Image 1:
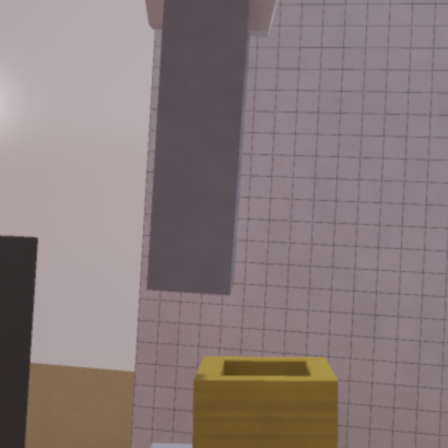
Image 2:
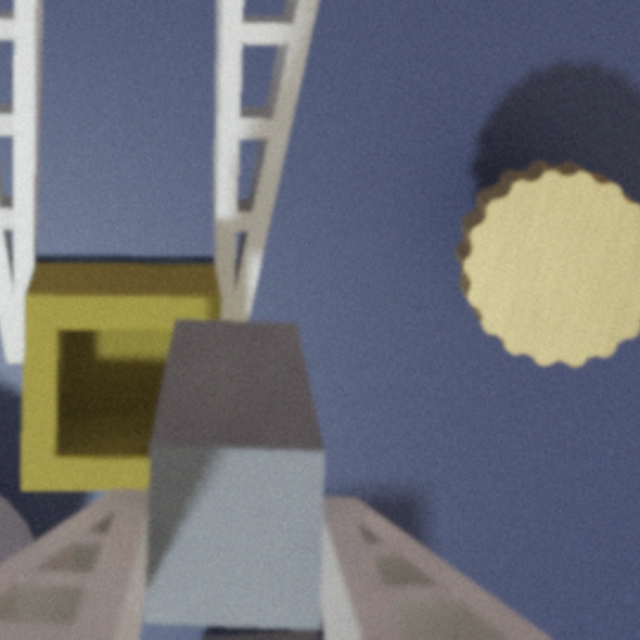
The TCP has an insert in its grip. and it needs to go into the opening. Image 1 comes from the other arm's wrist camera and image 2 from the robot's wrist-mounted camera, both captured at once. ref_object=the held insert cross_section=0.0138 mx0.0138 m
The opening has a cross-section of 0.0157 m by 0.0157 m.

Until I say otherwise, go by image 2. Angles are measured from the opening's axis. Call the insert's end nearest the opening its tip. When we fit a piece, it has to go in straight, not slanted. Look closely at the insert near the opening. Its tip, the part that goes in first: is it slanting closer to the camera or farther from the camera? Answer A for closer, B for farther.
B
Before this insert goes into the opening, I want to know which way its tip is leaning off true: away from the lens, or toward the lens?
Away from the lens
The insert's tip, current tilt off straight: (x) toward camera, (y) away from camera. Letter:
y
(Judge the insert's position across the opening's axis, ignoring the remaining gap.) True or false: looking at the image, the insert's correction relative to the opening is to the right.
False
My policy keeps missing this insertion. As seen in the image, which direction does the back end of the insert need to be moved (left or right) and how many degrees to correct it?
Right, 3 degrees
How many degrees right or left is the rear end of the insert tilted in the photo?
3° left.
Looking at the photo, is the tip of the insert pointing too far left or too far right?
It's pointing too far right.
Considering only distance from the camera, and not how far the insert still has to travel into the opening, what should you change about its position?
Move it farther from the camera
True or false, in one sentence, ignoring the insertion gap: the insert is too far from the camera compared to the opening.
False, it is not too far from the camera.
